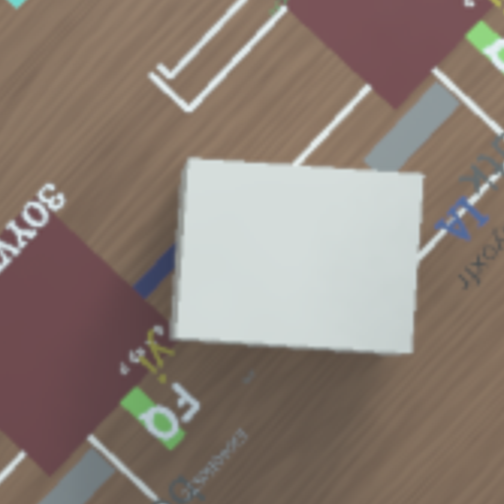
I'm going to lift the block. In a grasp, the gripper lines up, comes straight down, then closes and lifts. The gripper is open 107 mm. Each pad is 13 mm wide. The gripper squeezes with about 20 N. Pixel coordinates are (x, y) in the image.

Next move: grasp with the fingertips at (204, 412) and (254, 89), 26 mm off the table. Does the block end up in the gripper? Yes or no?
Yes
